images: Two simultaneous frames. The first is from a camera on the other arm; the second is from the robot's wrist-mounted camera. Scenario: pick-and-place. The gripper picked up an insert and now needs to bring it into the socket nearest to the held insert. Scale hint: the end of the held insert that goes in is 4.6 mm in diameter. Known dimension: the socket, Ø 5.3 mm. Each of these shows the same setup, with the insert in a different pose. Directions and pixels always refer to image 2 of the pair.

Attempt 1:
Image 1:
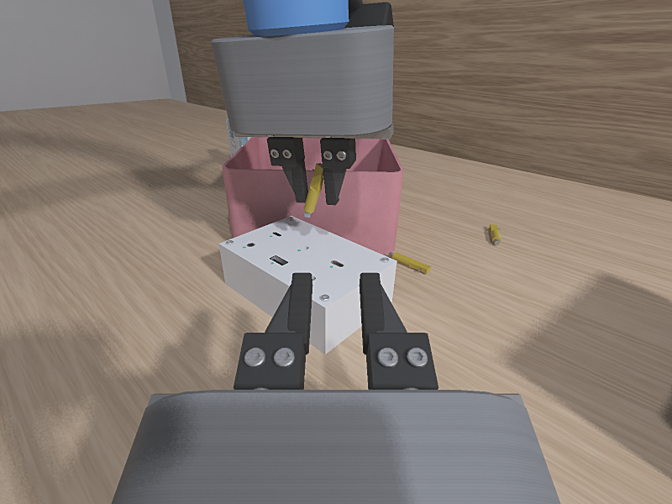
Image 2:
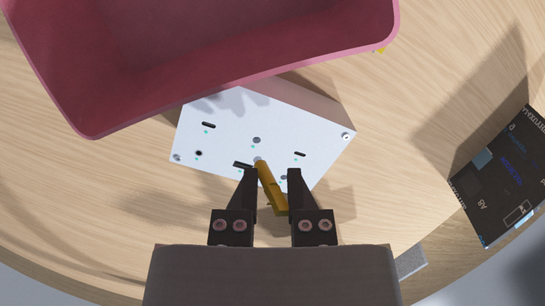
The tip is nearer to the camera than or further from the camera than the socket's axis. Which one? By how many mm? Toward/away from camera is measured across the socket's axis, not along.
5 mm nearer
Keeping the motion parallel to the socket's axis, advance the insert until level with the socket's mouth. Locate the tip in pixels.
x=256, y=133

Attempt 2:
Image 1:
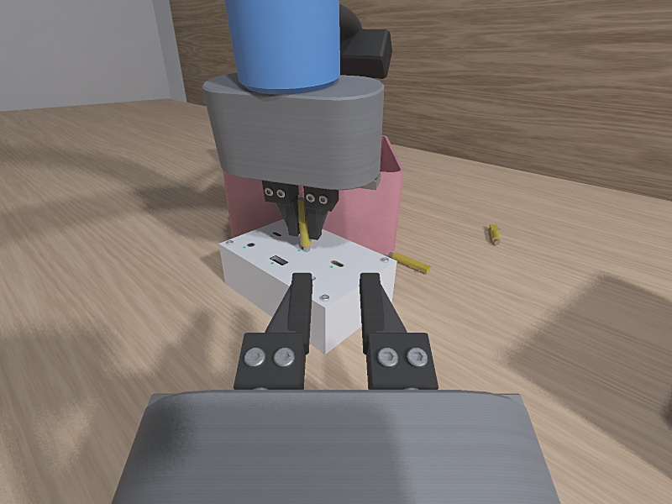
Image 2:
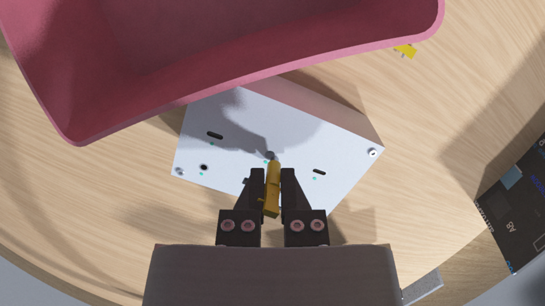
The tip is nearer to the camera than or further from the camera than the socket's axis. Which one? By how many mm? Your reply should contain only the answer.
3 mm further
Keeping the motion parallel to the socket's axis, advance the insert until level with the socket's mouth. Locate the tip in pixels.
x=274, y=159

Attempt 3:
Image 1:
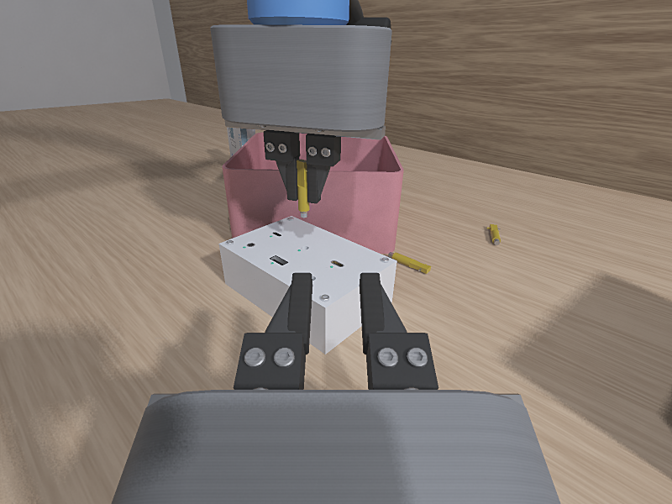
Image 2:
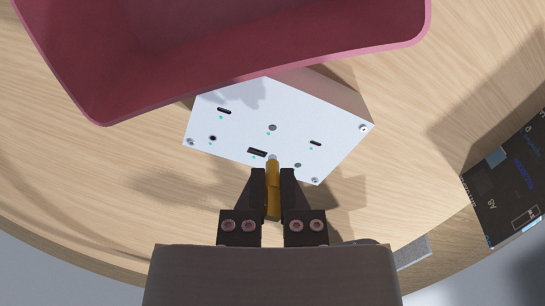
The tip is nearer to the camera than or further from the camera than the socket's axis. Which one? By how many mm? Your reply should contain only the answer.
0 mm
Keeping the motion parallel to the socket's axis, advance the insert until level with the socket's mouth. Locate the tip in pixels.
x=272, y=127

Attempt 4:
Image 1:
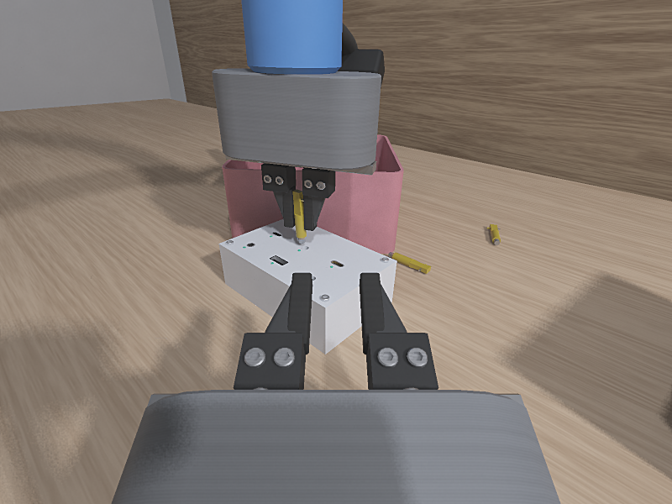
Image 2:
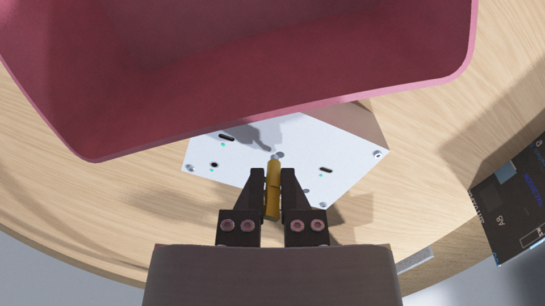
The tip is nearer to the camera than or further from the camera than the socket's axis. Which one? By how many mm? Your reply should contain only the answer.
2 mm nearer
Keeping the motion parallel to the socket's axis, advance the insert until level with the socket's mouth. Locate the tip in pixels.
x=274, y=152

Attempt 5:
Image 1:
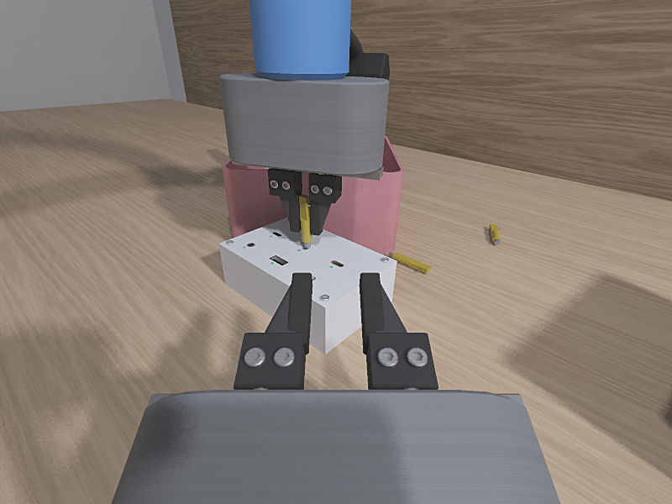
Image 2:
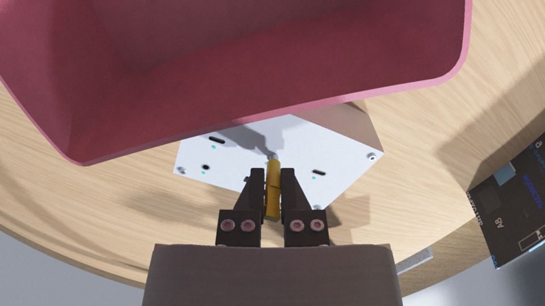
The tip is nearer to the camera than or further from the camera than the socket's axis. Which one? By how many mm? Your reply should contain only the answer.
1 mm nearer
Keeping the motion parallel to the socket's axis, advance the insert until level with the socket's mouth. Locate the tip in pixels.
x=274, y=156
